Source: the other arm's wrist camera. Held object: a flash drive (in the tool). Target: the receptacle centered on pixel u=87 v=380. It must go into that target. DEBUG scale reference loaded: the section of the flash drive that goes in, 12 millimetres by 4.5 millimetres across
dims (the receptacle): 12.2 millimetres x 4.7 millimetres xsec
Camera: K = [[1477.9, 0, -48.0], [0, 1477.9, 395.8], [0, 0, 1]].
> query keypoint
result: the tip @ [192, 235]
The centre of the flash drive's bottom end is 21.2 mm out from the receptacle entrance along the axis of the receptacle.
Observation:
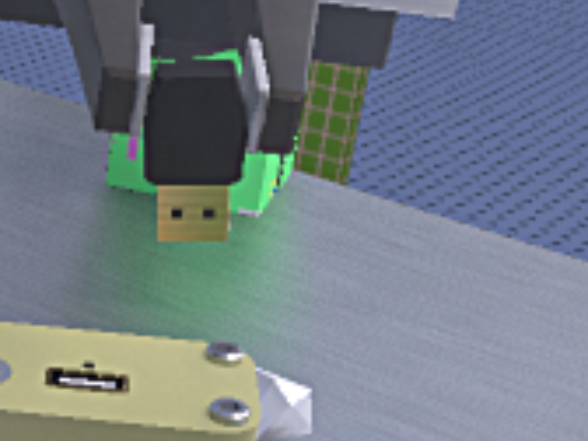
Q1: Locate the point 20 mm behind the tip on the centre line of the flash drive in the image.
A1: [194, 130]
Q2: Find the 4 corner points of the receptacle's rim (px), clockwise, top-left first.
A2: [52, 370], [123, 377], [123, 391], [50, 383]
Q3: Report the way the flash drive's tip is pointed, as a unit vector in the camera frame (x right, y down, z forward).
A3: [0.08, 0.80, 0.60]
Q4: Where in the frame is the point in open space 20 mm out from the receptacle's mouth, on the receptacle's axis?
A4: [99, 274]
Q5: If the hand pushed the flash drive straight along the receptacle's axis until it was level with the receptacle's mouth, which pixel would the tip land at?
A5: [176, 344]
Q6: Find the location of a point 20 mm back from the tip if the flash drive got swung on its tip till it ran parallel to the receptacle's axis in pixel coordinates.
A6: [207, 124]
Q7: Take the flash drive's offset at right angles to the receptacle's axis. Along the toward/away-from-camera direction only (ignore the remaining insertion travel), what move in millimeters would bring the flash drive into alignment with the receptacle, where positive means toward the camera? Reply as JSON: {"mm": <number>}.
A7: {"mm": 17.4}
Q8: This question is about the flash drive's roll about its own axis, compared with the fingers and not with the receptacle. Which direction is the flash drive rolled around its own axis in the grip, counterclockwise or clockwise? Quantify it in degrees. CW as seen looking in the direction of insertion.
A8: 0.8° counterclockwise
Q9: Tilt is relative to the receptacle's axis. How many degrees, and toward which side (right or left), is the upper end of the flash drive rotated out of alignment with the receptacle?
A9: 6.1° to the left
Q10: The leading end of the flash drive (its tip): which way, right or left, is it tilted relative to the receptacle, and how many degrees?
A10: Right, 6.1°
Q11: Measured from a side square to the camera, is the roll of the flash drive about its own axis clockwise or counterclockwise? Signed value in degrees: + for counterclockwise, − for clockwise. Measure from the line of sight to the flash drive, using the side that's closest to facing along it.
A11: 1.2
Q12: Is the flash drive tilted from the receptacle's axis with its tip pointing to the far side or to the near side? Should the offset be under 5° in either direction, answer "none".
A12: Far side
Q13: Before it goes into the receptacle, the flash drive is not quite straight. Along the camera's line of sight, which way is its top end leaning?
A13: Toward the camera
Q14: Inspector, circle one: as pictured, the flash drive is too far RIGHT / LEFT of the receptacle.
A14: Right
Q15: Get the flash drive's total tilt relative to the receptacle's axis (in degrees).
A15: 10.2
